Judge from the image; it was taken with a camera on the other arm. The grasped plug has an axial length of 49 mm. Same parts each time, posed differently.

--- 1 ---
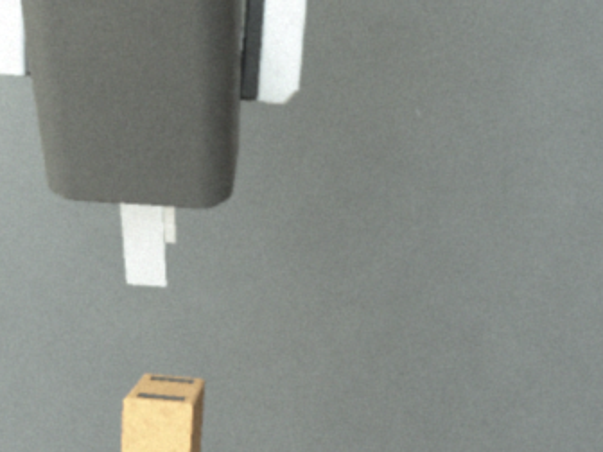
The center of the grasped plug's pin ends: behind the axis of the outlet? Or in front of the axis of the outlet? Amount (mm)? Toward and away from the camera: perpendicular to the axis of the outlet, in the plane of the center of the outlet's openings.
4 mm behind
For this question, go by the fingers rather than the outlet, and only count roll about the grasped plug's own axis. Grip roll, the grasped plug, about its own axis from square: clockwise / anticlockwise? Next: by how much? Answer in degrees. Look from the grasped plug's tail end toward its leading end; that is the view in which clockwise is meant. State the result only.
9° clockwise
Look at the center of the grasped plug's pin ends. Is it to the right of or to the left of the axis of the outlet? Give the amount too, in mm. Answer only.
3 mm left
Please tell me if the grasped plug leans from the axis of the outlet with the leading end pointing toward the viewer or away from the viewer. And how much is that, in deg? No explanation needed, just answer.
29° away
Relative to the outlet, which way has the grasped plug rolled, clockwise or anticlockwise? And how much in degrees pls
2° anticlockwise
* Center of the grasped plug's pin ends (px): (152, 261)
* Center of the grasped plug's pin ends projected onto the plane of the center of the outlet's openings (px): (147, 381)
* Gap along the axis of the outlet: 21 mm

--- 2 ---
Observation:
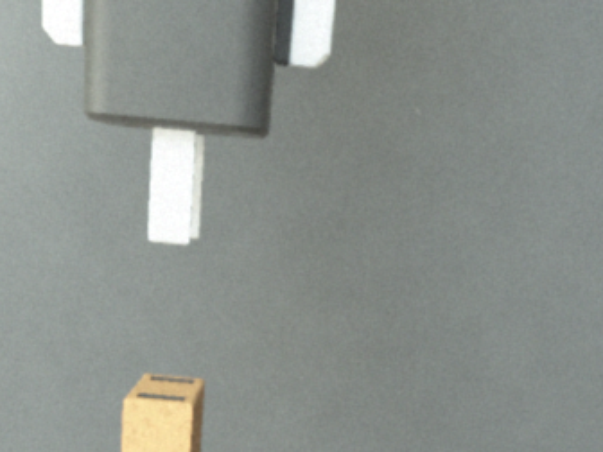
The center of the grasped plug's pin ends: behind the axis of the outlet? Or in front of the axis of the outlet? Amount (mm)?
0 mm
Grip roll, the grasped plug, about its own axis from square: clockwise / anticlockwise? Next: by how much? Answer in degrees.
0°
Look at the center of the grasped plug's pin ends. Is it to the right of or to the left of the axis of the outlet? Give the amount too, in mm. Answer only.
0 mm
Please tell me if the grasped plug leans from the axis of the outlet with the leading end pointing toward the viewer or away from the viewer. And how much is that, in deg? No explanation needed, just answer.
0°
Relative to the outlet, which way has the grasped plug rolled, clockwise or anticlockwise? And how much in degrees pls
0°
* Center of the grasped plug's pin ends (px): (174, 240)
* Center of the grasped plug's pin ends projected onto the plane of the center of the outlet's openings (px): (167, 388)
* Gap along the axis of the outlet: 25 mm
